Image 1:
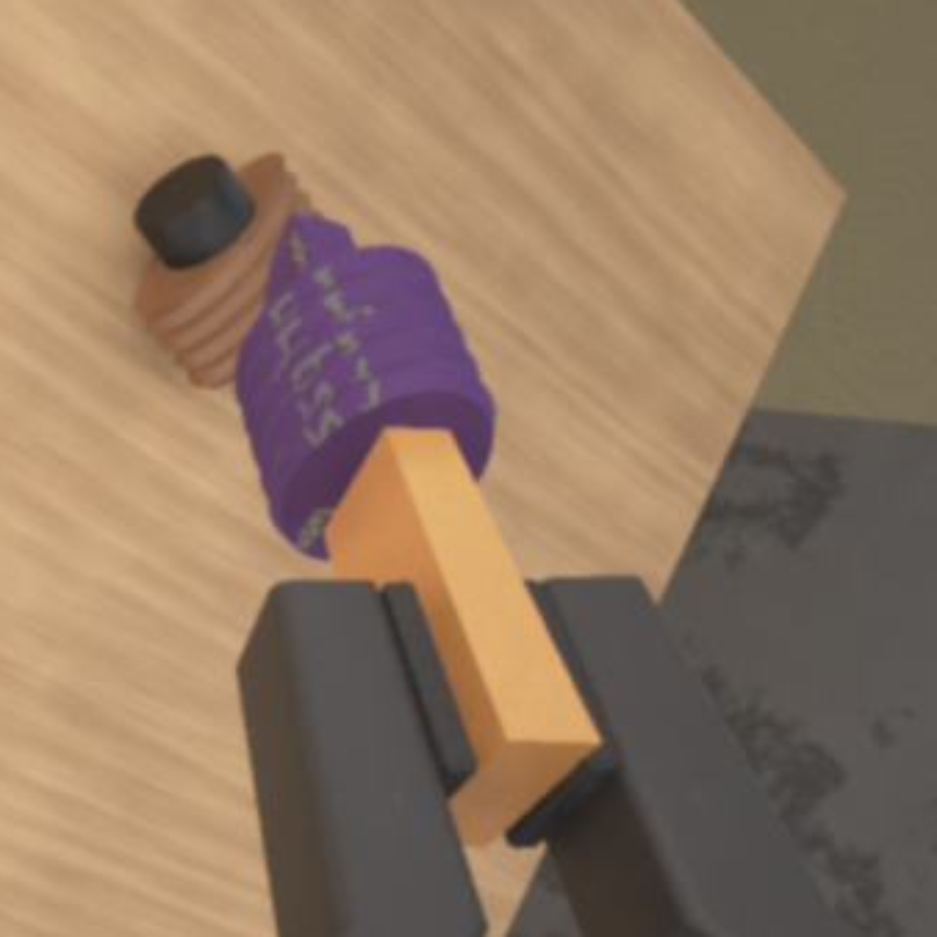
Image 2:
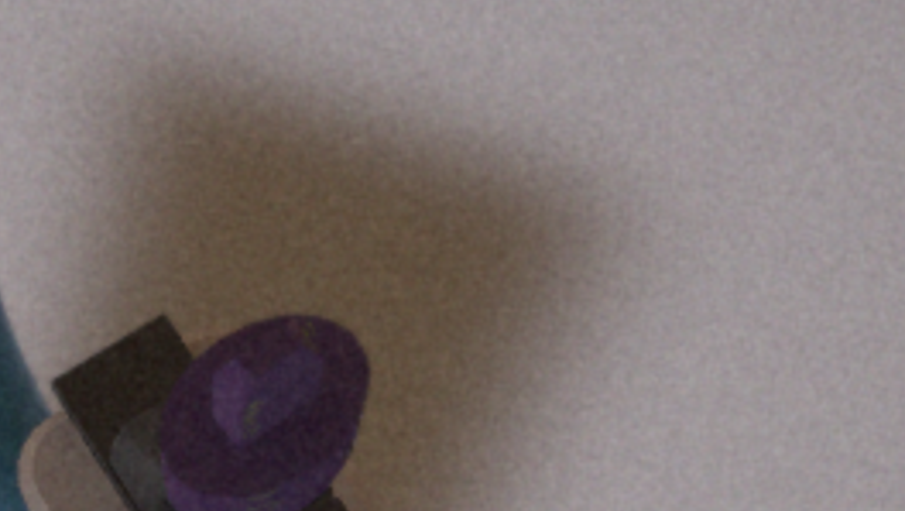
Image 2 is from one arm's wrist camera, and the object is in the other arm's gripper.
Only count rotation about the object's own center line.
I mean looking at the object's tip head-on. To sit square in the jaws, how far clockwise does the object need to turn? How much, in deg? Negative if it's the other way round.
5
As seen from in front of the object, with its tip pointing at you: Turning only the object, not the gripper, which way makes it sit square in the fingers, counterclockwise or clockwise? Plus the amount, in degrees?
Clockwise, 5°
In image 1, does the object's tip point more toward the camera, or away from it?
Away
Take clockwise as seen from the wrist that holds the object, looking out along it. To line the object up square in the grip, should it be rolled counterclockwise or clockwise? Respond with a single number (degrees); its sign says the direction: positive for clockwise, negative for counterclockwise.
-5
